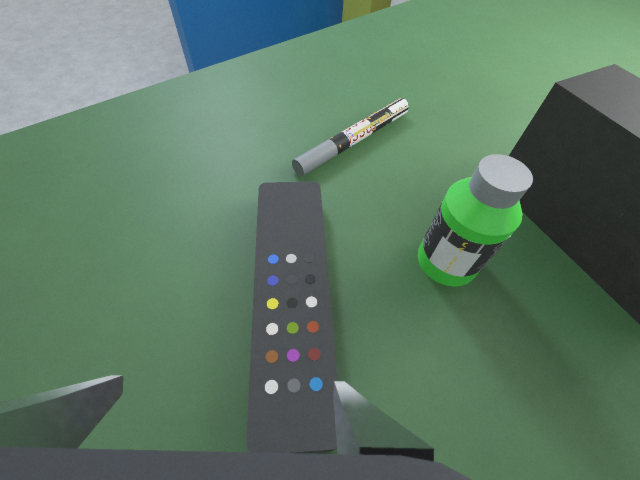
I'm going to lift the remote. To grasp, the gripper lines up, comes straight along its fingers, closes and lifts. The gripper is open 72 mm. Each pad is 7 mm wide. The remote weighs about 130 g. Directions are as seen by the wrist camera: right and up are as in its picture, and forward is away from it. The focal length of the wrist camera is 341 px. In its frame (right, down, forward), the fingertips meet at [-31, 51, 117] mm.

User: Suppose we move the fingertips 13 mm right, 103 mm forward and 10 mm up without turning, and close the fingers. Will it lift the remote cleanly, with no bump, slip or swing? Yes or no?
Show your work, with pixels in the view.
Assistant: Open fingertips: [236, 301] and [347, 305]
Their height above the table: 10 mm
Way in: clear.
The fingers overlap it by 13 mm from their tips.
Width at the pads: 48 mm
Once gripped, the pads press on it about 5° from head-on.
Weight: about 130 g
Center of mass: [292, 292]
The pads can hold that.
Answer: Yes

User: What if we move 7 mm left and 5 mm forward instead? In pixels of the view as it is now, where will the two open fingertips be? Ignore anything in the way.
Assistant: [112, 378] and [314, 383]
